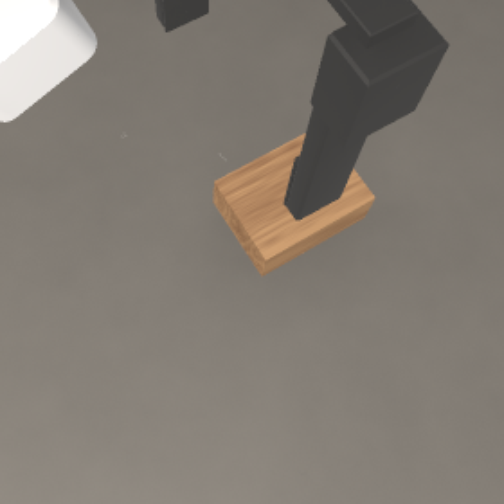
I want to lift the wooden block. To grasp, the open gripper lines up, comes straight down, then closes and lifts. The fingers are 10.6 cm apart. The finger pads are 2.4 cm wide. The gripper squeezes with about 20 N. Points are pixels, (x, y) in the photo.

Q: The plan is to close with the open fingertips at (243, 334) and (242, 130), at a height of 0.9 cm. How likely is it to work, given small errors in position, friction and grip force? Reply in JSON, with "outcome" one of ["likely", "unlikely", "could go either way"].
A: {"outcome": "could go either way"}
